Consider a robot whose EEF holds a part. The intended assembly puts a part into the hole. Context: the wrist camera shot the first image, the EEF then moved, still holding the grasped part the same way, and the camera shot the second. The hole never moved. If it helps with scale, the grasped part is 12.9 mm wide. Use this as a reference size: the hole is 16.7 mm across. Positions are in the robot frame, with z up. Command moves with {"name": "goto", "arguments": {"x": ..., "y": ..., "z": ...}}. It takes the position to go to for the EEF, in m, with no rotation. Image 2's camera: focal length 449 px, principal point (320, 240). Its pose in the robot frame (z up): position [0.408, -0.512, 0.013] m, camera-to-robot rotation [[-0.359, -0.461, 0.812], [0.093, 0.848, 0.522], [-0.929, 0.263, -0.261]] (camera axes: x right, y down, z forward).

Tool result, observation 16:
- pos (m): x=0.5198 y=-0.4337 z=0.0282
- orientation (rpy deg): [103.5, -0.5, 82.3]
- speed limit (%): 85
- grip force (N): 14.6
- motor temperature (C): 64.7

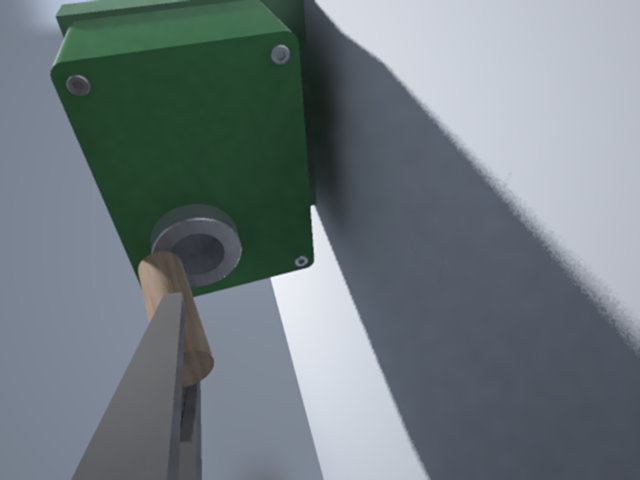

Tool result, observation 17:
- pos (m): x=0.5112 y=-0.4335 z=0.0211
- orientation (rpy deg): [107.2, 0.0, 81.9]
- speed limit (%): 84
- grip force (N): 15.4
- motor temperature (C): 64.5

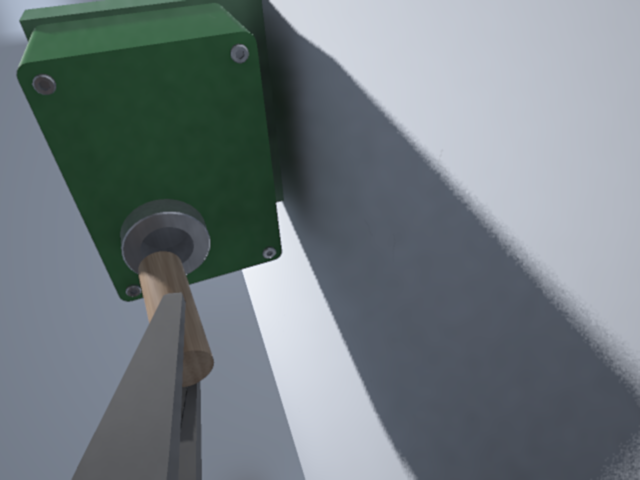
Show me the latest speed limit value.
84%
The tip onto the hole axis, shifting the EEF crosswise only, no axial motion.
{"name": "goto", "arguments": {"x": 0.5112, "y": -0.4334, "z": 0.0178}}
